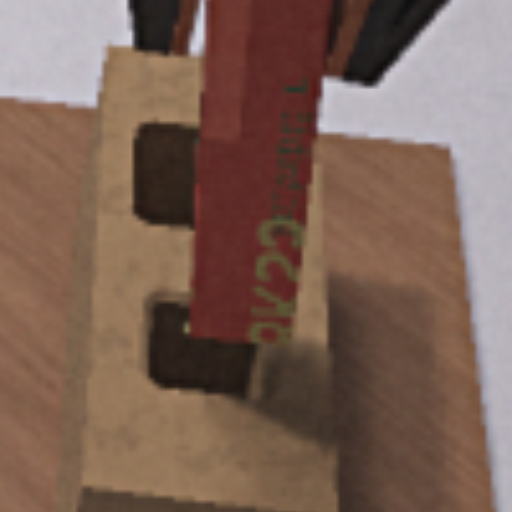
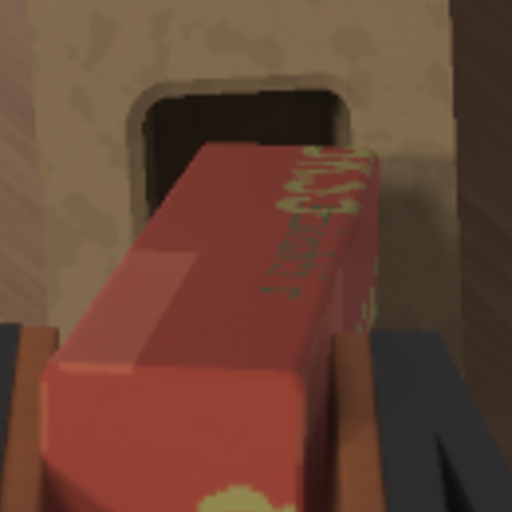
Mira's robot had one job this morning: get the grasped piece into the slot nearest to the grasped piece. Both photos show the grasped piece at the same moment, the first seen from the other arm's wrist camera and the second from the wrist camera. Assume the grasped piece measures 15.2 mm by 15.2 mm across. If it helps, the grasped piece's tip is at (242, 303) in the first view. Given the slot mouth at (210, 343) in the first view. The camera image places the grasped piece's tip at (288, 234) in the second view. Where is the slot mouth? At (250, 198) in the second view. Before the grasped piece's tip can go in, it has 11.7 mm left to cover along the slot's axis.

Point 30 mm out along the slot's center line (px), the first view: (246, 203)
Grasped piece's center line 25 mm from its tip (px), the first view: (252, 191)
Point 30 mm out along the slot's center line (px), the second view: (258, 235)
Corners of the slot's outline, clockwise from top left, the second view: (140, 98), (350, 87), (360, 296), (152, 307)
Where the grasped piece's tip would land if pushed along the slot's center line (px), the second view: (283, 219)
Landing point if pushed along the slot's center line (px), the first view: (228, 355)

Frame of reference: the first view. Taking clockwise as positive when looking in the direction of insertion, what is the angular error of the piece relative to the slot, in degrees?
4°

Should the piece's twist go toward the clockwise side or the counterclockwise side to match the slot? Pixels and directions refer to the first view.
counterclockwise

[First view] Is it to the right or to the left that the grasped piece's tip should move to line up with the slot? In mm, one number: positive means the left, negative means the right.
3.2

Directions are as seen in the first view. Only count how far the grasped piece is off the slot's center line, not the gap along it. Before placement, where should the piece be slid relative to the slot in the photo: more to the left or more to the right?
It should be slid more to the left.

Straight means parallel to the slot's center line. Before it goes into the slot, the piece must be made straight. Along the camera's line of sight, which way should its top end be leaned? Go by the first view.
Away from the camera

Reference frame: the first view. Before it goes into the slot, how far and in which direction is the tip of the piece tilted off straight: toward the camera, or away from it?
6° away from the camera

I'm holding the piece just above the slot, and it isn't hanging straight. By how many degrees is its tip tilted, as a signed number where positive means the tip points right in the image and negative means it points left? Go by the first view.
6°

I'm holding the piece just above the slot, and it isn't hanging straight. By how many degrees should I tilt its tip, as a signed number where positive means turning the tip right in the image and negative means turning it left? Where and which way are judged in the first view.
-6°

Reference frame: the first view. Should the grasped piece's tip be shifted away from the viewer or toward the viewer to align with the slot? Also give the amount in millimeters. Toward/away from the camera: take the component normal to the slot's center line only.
1.5 mm away

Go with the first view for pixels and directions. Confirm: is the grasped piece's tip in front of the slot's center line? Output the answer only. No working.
Yes
